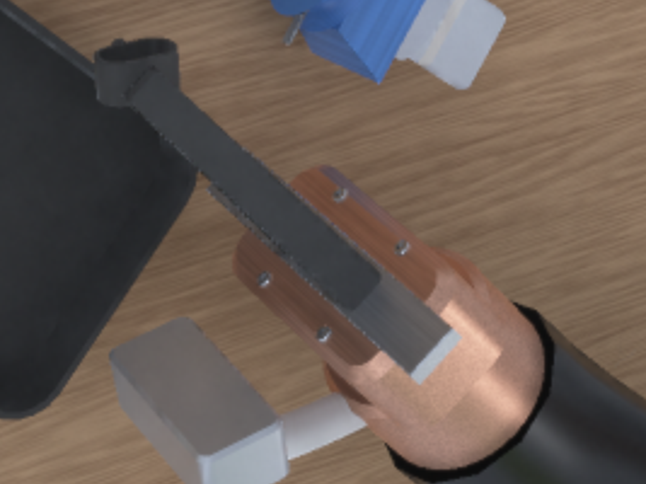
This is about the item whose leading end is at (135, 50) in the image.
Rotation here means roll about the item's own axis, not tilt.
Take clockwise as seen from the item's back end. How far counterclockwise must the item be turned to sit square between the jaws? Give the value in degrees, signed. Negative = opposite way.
-1
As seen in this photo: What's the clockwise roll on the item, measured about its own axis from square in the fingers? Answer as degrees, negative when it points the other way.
1
